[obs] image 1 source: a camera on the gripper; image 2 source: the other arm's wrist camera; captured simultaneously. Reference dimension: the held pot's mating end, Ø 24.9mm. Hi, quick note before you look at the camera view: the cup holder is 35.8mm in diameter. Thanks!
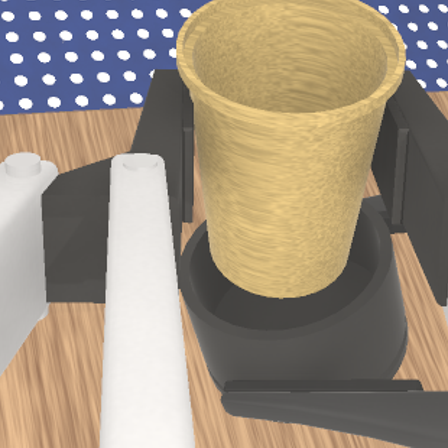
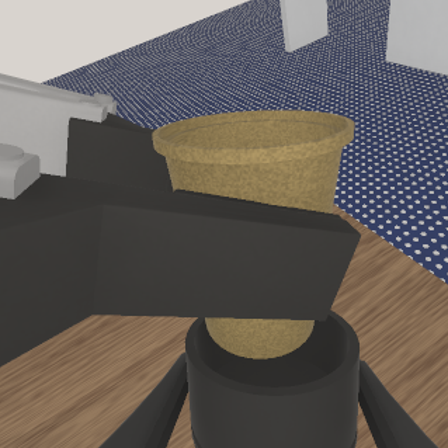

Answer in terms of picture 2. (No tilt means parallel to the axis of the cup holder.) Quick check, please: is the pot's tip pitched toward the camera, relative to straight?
No

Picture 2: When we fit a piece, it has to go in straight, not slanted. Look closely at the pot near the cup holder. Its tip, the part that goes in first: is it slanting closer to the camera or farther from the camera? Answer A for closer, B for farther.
B
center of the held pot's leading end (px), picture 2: (259,314)
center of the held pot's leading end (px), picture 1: (278,244)
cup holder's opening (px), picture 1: (282,255)
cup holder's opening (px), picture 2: (269,333)
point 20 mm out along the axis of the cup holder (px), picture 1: (261,172)
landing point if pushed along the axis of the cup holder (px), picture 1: (284,264)
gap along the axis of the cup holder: 5 mm
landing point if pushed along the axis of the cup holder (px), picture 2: (259,334)

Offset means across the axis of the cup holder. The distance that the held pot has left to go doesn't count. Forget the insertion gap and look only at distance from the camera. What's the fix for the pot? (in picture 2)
Move it away from the camera.

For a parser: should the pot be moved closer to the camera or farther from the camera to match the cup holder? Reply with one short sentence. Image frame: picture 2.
It should be moved farther from the camera.
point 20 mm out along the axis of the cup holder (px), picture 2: (268,252)

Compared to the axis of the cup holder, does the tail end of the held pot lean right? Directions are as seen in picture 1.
yes

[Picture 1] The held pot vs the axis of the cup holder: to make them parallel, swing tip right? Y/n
yes
